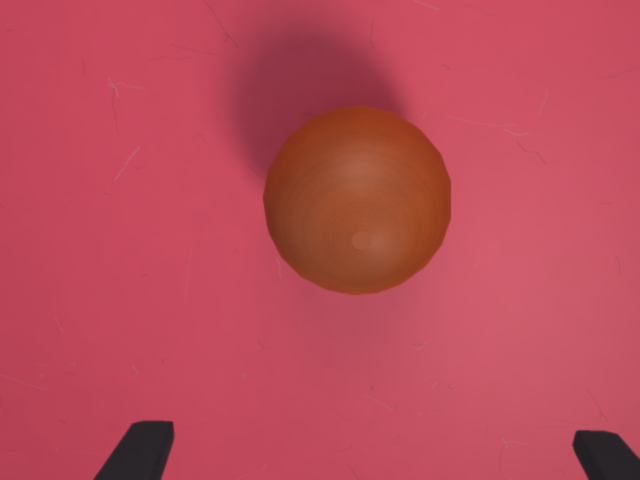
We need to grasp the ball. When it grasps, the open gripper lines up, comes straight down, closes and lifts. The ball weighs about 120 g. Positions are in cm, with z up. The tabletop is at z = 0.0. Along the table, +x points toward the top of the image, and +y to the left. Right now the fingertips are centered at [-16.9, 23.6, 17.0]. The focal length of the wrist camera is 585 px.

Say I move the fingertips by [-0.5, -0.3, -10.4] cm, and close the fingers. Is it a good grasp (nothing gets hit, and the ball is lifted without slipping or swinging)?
No.

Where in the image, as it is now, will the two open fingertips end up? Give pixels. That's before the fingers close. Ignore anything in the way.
[257, 227] and [465, 231]

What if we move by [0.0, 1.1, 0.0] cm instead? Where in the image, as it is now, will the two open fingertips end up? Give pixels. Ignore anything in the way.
[115, 429] and [514, 438]
